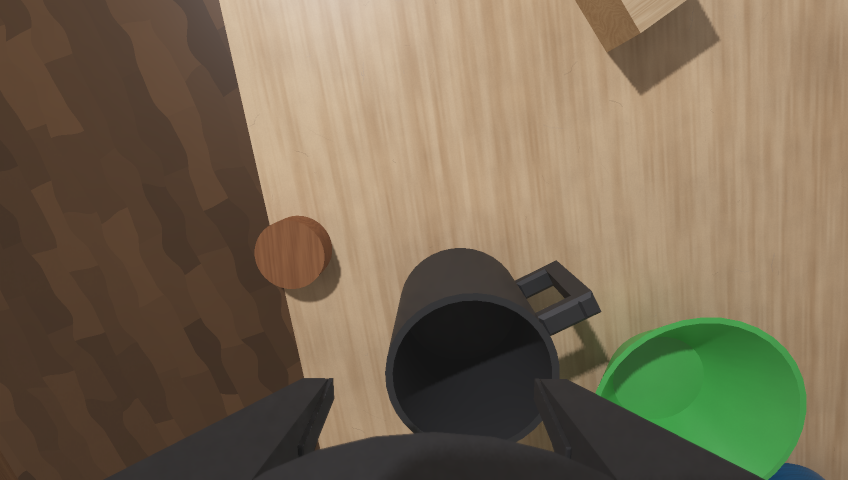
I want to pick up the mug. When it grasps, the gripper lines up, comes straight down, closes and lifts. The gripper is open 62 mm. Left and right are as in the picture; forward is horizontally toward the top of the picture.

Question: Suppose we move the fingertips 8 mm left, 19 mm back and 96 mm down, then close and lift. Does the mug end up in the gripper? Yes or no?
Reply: Yes

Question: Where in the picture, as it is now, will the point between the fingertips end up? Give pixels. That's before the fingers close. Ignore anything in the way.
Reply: (418, 325)

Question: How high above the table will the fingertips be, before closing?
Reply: 61 mm

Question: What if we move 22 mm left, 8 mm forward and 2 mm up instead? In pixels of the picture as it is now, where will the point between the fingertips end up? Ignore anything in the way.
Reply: (361, 368)

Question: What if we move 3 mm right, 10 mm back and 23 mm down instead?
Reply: (442, 381)

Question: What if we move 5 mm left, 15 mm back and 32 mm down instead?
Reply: (420, 381)

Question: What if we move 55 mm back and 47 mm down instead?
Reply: (432, 446)

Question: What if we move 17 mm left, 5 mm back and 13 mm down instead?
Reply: (382, 381)

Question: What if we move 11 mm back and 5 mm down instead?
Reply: (433, 409)

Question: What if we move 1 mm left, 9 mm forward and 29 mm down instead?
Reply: (432, 323)
